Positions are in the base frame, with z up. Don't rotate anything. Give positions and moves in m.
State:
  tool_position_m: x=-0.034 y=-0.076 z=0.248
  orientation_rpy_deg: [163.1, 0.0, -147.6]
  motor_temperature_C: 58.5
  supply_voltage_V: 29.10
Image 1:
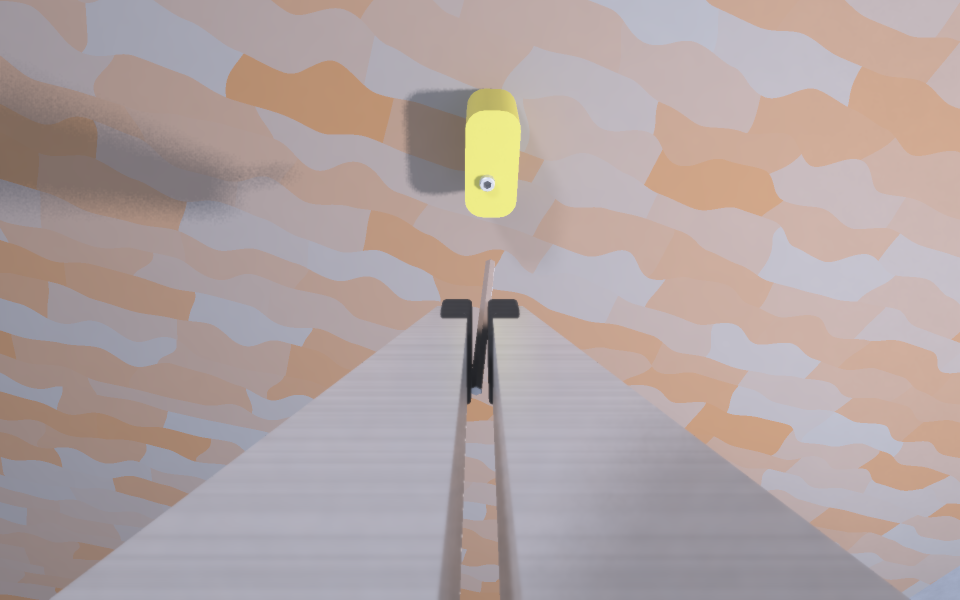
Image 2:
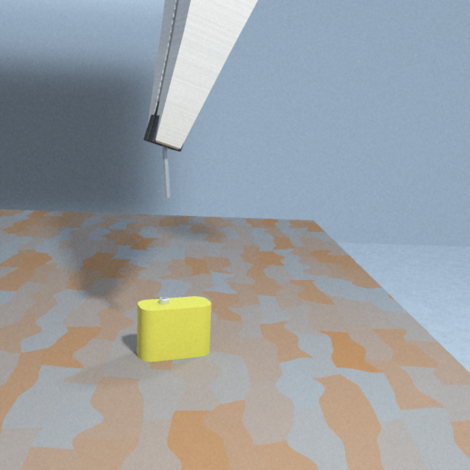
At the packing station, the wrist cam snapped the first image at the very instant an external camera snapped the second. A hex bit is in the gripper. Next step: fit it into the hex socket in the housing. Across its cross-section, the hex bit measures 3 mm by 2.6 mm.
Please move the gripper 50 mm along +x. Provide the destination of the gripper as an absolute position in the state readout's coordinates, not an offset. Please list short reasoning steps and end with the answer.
Now at x=-0.034 y=-0.076 z=0.248
Move by x=0.050 y=0.000 z=0.000
x: -0.034 + 0.050 = 0.016
y: -0.076 + 0.000 = -0.076
z: 0.248 + 0.000 = 0.248
Answer: x=0.016 y=-0.076 z=0.248
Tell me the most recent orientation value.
[163.1, 0.0, -147.6]
